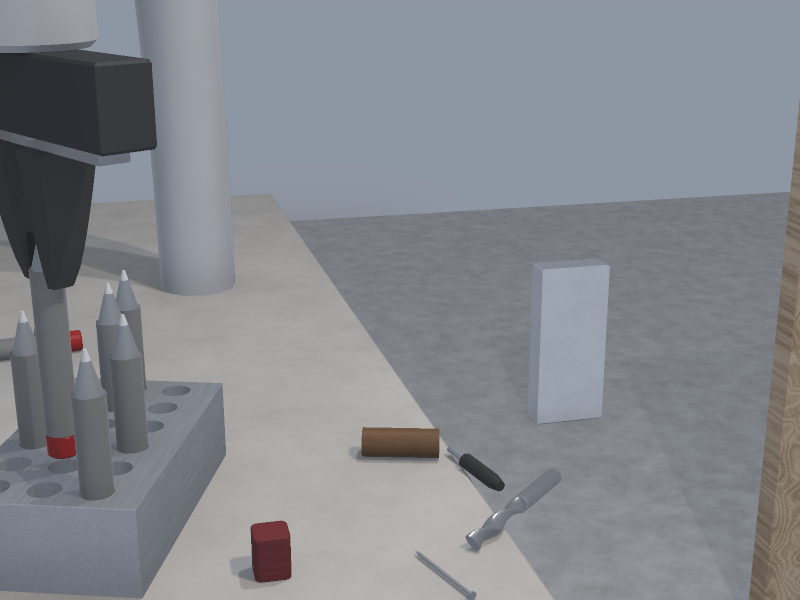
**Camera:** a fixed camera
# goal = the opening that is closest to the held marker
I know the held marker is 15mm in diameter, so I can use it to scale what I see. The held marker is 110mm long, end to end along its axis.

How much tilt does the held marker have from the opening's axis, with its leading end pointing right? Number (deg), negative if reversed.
0.0
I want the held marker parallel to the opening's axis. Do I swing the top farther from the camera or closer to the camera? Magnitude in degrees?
0.0°
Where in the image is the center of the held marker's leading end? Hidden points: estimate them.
(64, 453)
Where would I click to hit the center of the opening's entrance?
(65, 466)
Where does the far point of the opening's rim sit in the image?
(64, 459)
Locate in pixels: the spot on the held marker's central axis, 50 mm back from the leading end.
(54, 352)
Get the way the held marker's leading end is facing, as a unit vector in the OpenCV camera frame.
[0.00, 0.95, 0.30]
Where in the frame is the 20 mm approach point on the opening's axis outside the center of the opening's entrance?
(61, 427)
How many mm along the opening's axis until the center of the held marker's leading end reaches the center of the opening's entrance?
7 mm
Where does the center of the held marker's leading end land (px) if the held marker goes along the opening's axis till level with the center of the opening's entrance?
(65, 466)
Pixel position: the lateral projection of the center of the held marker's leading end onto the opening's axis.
(63, 453)
